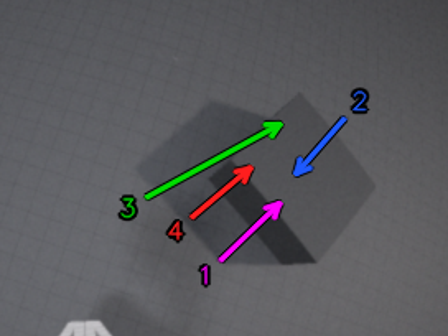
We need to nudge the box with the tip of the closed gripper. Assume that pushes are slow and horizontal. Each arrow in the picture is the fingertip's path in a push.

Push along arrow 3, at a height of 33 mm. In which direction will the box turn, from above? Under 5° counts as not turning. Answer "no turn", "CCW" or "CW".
CW
